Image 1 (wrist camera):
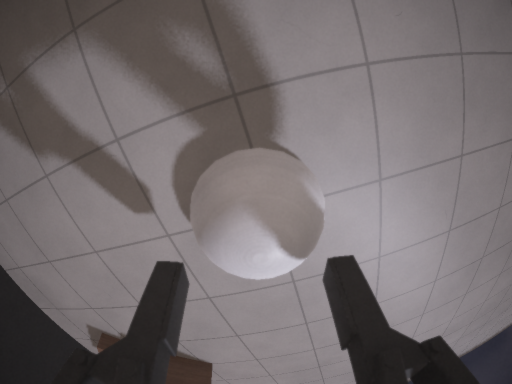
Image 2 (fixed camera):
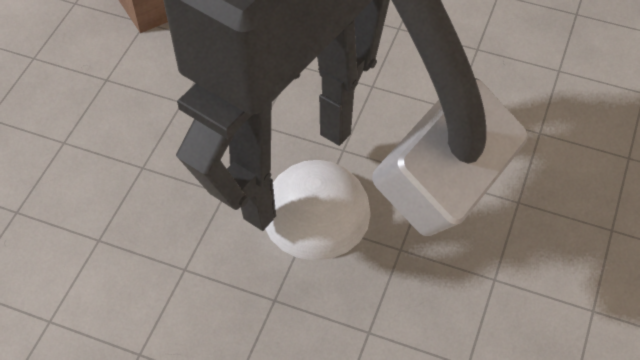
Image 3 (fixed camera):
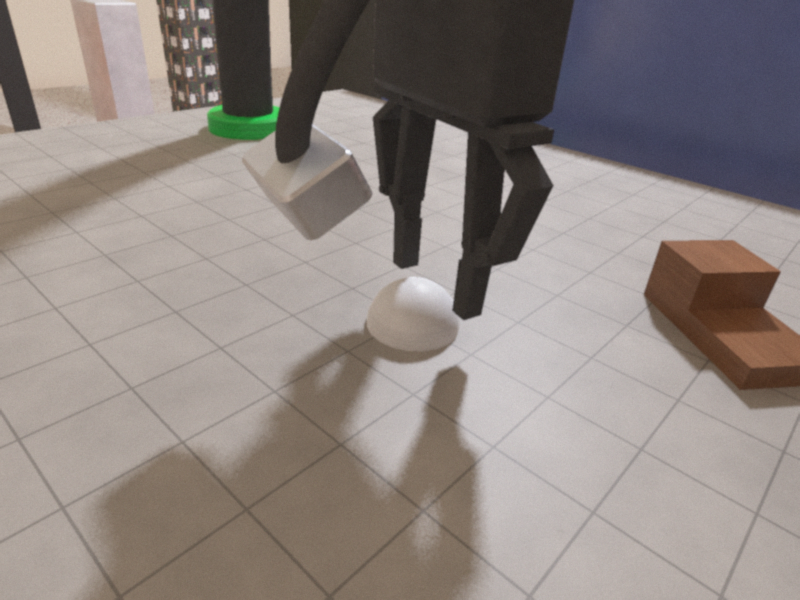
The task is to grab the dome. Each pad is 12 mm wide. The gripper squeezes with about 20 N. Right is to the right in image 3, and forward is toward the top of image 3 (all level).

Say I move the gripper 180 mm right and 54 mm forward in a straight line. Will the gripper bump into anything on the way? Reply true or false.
true
